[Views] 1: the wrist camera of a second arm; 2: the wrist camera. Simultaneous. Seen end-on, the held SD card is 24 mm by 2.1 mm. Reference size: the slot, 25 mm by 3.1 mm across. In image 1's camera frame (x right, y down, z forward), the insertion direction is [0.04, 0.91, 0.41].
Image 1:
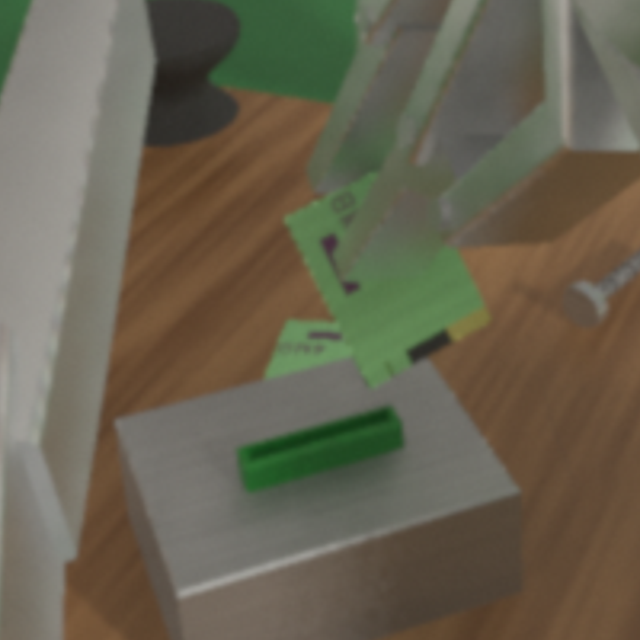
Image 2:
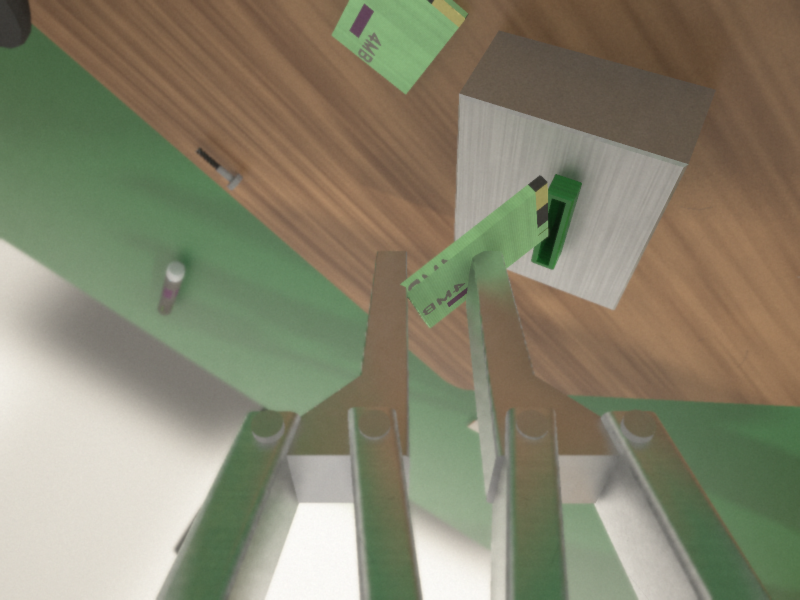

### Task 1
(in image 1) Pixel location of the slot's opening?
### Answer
[320, 434]

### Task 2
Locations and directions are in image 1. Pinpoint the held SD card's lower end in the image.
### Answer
[430, 354]

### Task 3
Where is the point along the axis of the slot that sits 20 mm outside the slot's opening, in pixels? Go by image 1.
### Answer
[311, 335]

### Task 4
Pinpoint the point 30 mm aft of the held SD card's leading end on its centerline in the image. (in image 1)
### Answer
[352, 196]

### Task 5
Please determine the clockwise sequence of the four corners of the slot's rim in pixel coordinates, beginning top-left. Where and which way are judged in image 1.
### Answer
[245, 449], [386, 409], [393, 419], [250, 460]

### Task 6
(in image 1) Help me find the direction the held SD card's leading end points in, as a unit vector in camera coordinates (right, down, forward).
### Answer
[0.44, 0.90, 0.02]

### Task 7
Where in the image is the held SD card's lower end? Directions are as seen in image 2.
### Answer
[545, 207]

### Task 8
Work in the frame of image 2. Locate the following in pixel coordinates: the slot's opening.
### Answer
[550, 234]

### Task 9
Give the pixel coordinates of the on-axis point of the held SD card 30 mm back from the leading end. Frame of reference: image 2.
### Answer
[423, 302]

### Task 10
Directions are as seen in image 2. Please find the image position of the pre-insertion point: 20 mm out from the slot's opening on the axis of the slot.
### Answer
[517, 303]

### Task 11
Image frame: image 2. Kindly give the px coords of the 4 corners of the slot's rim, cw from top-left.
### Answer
[551, 198], [566, 203], [548, 266], [536, 261]

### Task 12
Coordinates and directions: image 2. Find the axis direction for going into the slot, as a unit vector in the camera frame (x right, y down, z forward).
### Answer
[0.45, -0.79, 0.42]

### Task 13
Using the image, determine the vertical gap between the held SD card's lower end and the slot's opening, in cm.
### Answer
0.94 cm

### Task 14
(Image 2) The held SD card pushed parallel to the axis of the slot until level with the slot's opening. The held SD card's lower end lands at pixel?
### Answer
[561, 173]

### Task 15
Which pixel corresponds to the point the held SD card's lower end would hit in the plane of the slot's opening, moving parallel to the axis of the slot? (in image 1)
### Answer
[432, 399]

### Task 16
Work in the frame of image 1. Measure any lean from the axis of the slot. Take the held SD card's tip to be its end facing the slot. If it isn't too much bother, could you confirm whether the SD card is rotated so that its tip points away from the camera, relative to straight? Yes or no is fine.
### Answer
No

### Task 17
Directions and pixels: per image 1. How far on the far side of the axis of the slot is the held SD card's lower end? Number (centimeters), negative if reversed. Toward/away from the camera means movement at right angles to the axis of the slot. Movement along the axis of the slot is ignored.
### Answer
+0.72

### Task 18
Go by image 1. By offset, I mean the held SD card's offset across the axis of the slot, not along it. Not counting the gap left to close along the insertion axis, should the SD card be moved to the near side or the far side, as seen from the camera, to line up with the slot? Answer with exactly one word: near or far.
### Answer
near

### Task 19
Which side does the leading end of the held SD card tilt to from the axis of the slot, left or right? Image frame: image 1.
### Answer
right

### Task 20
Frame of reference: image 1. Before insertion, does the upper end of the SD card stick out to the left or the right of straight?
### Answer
left

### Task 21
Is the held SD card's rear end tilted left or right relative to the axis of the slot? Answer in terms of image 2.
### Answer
left

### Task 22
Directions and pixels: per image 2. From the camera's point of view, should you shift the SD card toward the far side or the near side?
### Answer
The far side
